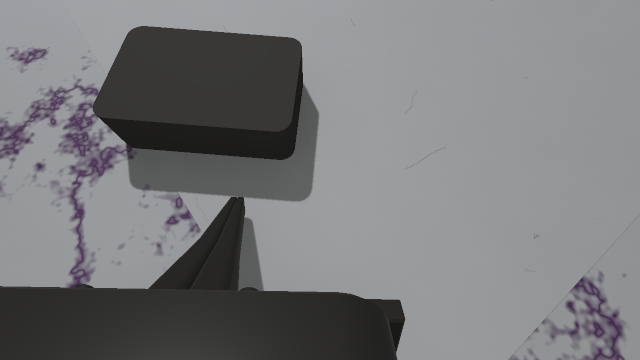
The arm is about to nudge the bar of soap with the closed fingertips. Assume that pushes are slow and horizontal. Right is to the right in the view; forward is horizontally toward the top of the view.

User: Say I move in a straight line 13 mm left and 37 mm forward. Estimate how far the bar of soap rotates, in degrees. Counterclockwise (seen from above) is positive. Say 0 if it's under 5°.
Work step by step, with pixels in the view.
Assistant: The push goes from [238, 203] to [219, 125].
In the view, it goes mostly up.
The center of mass is at [212, 92]. Projected to the push's height, it's at [216, 101].
The push's line passes through the center of mass.
Pushing up, through the center of mass, slides it with almost no turn.
Answer: 0

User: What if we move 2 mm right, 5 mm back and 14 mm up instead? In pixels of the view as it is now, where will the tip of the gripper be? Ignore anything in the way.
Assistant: [235, 204]

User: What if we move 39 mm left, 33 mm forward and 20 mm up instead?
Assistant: [133, 100]

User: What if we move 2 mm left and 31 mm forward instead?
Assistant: [241, 137]
